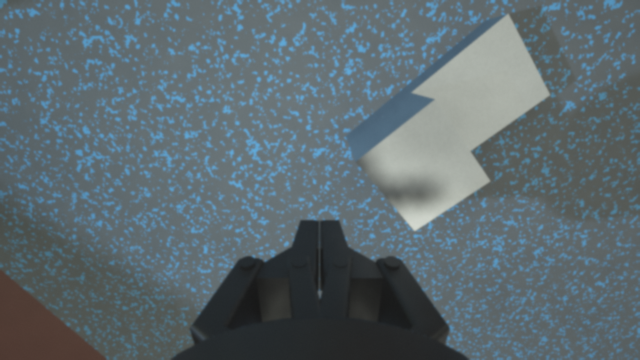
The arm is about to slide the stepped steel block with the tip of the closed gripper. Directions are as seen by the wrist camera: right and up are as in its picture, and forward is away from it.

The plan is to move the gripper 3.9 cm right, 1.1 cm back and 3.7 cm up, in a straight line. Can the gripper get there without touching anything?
No

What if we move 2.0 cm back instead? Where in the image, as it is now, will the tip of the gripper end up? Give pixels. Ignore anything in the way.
(319, 254)

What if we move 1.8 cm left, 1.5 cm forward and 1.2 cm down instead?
(279, 259)

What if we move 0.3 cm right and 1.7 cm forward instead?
(325, 232)

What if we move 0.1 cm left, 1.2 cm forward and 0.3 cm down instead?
(317, 242)

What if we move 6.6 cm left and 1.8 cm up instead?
(154, 196)

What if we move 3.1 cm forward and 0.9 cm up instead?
(319, 209)
